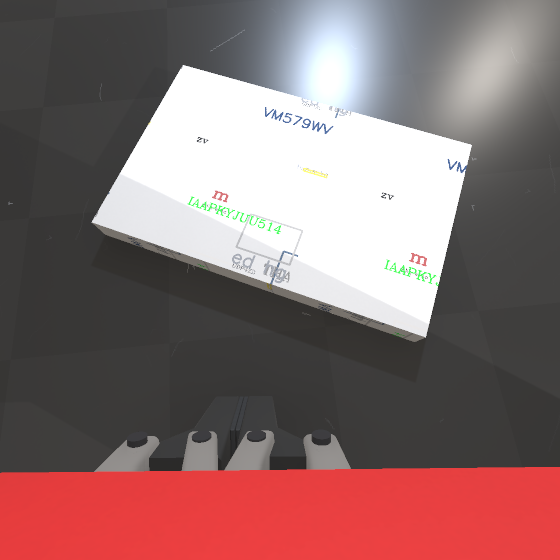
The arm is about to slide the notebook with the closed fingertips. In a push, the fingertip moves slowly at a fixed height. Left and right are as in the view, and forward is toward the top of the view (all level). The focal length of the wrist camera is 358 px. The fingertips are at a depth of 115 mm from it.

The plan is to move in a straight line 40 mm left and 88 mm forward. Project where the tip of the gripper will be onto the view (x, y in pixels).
[150, 184]

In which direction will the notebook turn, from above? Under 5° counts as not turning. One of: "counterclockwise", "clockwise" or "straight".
clockwise

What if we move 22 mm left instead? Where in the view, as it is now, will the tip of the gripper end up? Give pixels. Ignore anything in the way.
[176, 421]
